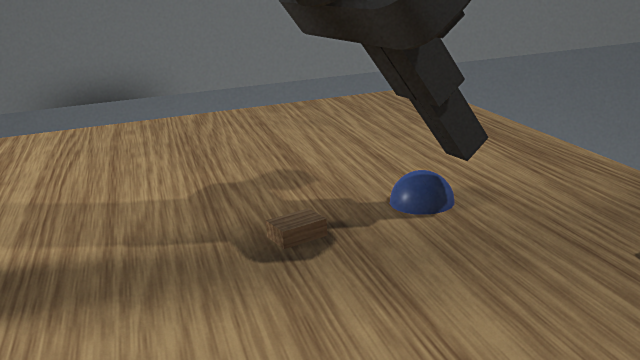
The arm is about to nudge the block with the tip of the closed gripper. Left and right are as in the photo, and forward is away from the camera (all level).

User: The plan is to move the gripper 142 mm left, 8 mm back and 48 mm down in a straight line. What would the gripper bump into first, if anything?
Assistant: The block
